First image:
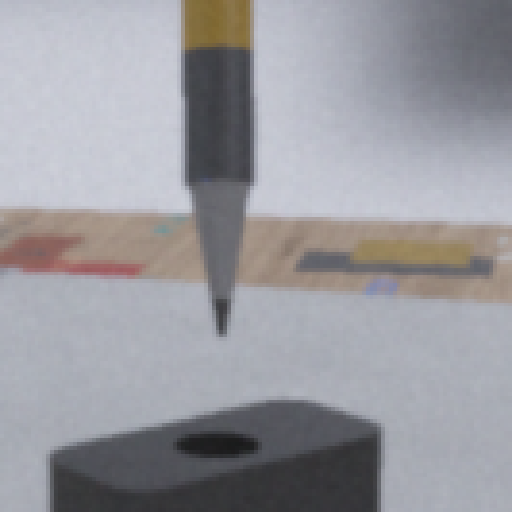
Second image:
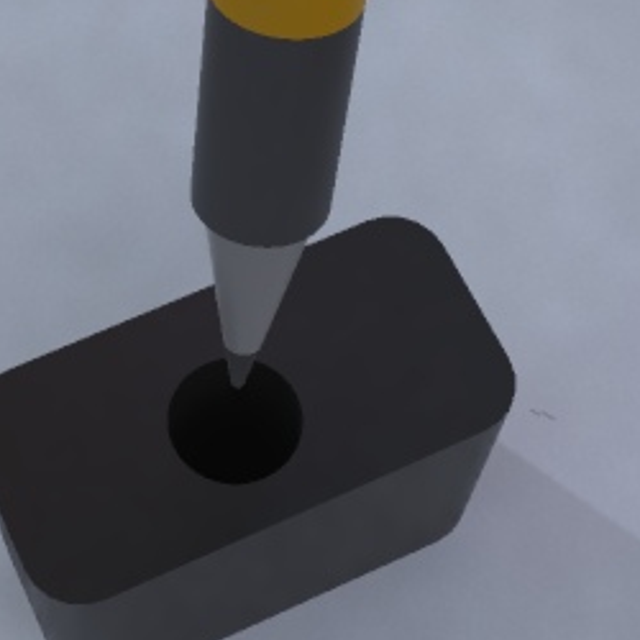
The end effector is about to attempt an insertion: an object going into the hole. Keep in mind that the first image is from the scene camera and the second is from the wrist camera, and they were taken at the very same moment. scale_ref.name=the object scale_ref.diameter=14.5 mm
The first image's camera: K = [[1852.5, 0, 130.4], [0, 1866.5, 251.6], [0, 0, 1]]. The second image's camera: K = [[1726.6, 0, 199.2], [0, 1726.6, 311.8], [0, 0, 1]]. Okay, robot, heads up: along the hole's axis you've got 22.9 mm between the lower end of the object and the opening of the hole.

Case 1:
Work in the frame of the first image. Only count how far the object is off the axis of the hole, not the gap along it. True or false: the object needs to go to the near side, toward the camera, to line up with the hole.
False

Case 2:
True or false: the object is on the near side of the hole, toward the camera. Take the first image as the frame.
True

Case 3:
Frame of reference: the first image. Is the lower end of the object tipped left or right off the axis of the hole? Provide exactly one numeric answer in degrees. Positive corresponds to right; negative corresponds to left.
+0.8

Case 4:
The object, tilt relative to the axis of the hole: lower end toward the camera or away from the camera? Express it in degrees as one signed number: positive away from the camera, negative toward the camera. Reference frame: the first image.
-17.7

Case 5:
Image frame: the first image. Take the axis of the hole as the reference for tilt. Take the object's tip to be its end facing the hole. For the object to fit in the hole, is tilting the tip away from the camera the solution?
Yes
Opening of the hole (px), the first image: (217, 445)
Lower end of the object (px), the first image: (222, 337)
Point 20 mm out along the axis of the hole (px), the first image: (217, 347)
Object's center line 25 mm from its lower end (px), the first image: (220, 210)
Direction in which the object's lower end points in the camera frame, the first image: [0.01, 0.99, -0.11]
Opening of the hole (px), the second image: (235, 420)
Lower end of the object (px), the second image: (237, 382)
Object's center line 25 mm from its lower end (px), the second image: (256, 229)
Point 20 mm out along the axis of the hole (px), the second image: (238, 358)
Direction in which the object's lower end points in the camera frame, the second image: [-0.06, 0.67, 0.74]
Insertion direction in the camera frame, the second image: [0.00, 0.42, 0.91]
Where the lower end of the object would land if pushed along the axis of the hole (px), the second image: (233, 451)
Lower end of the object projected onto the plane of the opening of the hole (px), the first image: (222, 451)
